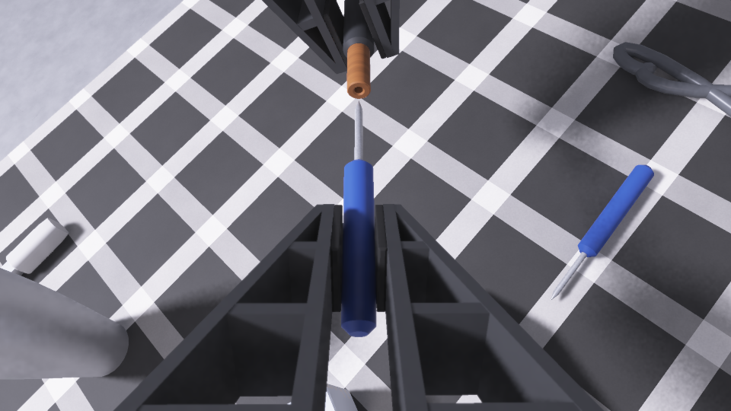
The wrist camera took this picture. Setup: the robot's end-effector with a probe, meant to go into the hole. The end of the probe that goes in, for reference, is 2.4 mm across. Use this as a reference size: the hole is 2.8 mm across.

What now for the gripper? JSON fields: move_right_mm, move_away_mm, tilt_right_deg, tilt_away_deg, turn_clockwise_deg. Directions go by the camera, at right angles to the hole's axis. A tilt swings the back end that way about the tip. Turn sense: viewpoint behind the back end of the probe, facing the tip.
{"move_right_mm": 0.0, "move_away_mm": 0.0, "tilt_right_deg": 0, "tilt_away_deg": 0, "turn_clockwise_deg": 0}
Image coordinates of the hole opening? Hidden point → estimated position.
[358, 91]
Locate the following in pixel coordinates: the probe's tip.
[358, 101]
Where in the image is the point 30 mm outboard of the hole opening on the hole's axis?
[358, 165]
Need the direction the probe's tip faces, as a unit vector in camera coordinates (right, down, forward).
[-0.01, -0.84, 0.54]
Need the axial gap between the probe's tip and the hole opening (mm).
4
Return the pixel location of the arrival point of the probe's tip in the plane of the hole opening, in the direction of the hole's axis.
[358, 91]
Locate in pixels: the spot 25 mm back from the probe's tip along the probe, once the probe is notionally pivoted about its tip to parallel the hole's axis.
[358, 164]
